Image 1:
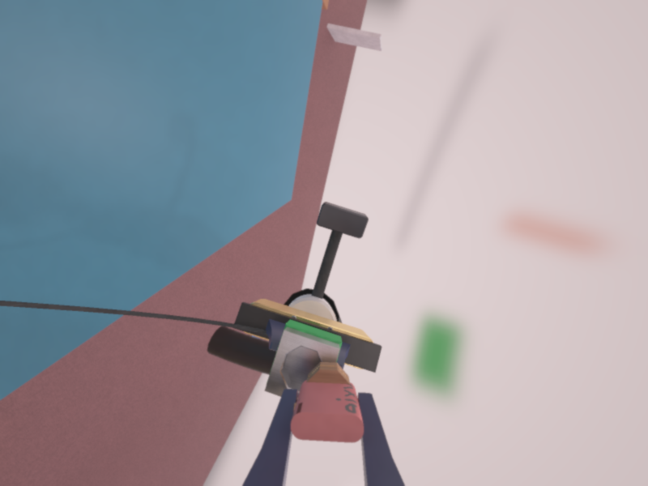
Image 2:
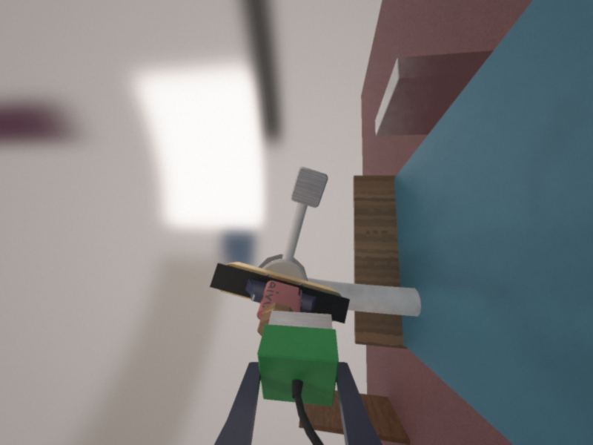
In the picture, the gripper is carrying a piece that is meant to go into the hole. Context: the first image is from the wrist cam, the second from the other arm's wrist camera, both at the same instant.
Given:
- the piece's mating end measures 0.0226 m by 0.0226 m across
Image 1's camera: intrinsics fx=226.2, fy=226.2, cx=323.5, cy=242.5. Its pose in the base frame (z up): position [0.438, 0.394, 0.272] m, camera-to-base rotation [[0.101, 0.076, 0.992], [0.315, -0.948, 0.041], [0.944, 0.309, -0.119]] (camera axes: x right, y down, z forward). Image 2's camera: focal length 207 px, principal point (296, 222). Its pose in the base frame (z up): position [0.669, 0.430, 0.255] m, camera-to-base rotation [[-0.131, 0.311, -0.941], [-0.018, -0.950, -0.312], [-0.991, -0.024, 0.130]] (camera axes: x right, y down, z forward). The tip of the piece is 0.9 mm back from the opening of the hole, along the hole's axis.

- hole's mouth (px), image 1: (302, 369)
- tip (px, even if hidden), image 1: (328, 382)
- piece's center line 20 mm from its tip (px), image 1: (327, 402)
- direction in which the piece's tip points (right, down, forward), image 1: [0.03, 0.16, 0.99]
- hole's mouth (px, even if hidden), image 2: (301, 332)
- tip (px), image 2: (275, 331)
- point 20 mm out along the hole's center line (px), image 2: (302, 307)
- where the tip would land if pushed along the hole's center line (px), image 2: (275, 333)
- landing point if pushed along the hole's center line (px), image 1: (328, 382)
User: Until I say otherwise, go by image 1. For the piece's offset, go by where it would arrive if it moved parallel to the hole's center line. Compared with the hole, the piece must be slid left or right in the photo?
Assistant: Left
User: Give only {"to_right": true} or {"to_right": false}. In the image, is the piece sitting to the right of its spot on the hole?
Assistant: {"to_right": true}
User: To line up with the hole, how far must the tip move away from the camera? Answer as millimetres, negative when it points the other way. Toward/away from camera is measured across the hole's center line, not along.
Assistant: -4.0
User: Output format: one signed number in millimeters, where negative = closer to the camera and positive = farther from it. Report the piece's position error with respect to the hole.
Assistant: 4.0
